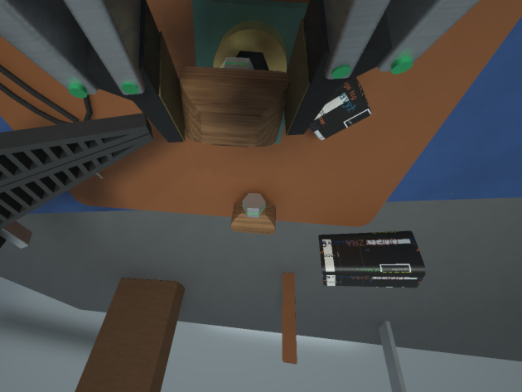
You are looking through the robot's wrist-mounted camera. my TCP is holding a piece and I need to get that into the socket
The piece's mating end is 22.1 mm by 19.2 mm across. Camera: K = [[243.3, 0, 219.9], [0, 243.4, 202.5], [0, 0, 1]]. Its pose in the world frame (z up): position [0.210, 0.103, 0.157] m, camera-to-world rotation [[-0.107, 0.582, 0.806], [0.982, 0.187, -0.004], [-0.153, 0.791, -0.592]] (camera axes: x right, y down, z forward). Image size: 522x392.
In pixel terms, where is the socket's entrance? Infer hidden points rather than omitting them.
(249,71)

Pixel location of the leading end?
(236,76)

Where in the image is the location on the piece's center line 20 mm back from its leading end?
(234,95)

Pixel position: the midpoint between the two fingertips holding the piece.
(233,114)

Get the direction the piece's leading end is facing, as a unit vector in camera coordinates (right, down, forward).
[0.11, -0.77, 0.63]

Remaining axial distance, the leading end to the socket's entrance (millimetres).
6.3 mm

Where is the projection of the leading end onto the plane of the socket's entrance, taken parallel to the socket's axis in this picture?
(238,71)

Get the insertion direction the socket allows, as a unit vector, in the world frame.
[0.00, 0.00, -1.00]

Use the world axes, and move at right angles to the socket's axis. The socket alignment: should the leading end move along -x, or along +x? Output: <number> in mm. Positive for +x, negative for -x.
-0.6

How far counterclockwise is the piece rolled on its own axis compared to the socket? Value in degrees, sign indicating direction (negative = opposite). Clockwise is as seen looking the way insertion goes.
0.8

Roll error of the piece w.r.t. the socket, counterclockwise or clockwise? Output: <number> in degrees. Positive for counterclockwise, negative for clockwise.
0.8

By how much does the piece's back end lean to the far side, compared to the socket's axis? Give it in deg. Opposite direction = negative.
-2.6

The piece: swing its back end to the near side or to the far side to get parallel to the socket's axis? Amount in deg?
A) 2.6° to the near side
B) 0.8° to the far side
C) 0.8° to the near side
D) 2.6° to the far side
D

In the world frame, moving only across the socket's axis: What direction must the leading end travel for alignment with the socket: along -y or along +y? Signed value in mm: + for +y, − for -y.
5.8

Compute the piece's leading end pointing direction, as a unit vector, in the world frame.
[0.04, -0.04, -1.00]

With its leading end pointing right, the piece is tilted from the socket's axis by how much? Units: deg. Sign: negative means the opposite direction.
-2.4

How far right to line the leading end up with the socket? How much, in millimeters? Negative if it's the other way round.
5.8

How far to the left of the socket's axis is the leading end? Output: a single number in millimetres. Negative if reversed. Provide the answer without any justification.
5.8
